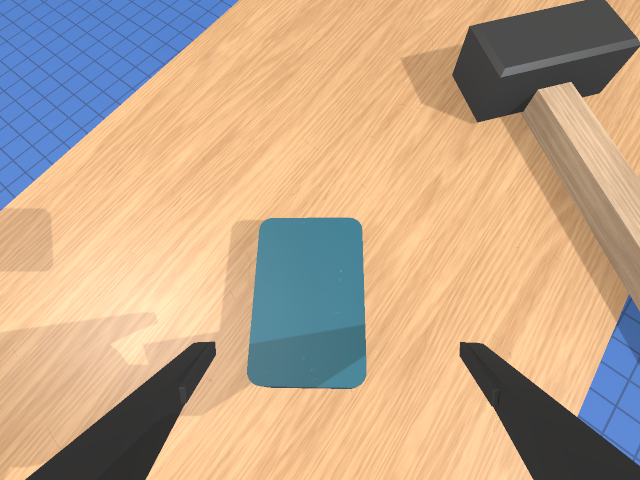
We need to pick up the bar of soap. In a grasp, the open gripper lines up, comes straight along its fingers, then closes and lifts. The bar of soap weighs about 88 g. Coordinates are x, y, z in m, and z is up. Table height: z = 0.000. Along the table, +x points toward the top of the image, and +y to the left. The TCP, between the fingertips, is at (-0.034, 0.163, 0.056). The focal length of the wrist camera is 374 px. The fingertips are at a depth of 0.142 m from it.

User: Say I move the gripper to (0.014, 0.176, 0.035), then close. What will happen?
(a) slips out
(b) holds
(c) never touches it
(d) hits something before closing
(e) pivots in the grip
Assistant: c

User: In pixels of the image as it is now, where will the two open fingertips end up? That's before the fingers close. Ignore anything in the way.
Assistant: (213, 250) and (403, 249)

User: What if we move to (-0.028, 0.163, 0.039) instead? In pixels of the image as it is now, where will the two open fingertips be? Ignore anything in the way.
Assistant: (229, 337) and (445, 338)

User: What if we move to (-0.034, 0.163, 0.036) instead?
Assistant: (229, 353) and (445, 354)

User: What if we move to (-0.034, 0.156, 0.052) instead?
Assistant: (236, 349) and (474, 350)

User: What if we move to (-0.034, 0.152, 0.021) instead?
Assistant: (260, 356) and (459, 357)

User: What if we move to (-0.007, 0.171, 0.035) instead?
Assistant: (218, 294) and (419, 293)

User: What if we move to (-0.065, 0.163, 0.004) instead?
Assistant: (240, 428) and (435, 430)

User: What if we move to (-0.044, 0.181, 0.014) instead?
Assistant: (201, 381) and (396, 382)
